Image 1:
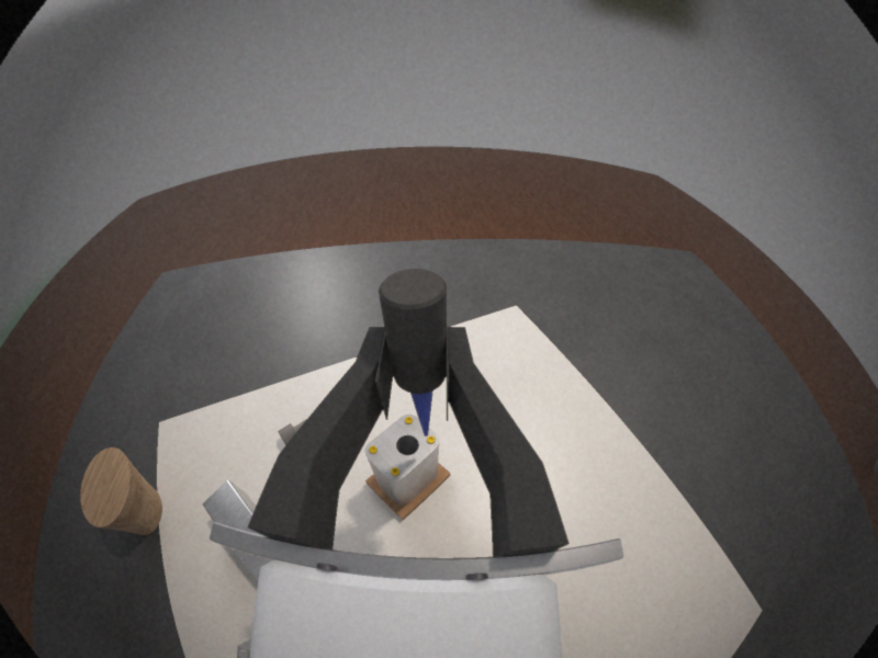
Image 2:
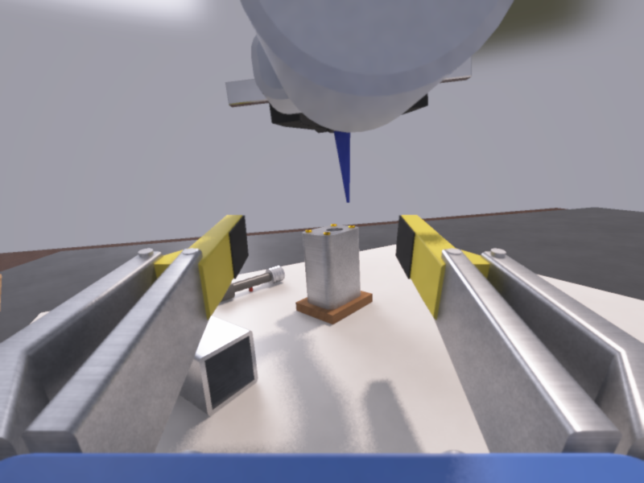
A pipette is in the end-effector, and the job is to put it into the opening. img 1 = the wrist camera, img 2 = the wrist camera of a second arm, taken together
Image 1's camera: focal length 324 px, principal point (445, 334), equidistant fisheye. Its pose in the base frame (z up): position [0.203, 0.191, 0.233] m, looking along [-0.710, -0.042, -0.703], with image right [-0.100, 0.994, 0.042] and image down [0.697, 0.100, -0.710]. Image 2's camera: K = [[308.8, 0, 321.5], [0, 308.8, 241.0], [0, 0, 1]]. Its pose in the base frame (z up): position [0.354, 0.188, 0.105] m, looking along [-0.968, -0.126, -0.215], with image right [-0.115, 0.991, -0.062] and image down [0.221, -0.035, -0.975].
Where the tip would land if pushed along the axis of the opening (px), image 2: (349, 229)
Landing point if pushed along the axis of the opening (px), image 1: (426, 450)
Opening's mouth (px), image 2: (334, 229)
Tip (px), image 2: (348, 202)
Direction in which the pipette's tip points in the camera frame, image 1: [0.00, 0.72, 0.70]
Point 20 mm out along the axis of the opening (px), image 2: (333, 203)

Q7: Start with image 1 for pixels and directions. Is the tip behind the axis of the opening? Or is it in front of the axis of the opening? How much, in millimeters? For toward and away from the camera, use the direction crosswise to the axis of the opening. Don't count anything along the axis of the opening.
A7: 4.2 mm in front
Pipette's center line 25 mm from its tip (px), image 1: (423, 408)
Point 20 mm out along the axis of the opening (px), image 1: (405, 428)

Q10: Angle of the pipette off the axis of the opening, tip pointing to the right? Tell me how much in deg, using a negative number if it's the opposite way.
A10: 2.3

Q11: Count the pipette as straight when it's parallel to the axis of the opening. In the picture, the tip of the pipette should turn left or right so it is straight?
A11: left
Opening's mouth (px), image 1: (407, 445)
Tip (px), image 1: (426, 434)

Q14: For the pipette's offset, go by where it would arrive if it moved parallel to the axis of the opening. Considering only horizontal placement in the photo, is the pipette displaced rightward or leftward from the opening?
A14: It's displaced rightward.
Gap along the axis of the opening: 20.1 mm

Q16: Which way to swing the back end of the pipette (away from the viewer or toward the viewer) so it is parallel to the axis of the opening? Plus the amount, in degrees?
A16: 0.8° toward

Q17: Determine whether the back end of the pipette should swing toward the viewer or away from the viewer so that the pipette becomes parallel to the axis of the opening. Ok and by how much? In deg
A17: 0.8° toward
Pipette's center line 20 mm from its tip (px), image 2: (345, 175)
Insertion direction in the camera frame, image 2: [0.06, 0.97, 0.21]
